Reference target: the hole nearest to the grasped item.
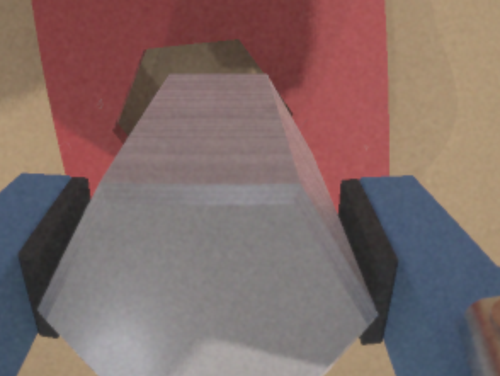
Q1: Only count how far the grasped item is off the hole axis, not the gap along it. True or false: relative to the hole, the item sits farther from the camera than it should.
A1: True
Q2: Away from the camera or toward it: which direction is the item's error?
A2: Away from the camera.
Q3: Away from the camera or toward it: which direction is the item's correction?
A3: Toward the camera.
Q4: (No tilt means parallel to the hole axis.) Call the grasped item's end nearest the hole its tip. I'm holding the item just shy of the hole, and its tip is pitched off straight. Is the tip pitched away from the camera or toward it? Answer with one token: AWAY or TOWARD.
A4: AWAY
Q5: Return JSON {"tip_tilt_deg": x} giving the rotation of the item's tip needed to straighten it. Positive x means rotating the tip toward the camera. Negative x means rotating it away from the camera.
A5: {"tip_tilt_deg": 2}
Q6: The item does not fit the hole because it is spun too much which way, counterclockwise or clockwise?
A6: clockwise
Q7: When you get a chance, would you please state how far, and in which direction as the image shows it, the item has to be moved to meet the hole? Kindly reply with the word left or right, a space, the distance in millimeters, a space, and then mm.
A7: left 4.1 mm
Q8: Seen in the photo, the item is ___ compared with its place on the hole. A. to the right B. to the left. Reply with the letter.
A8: A
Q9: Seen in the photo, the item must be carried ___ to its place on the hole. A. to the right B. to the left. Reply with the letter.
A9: B
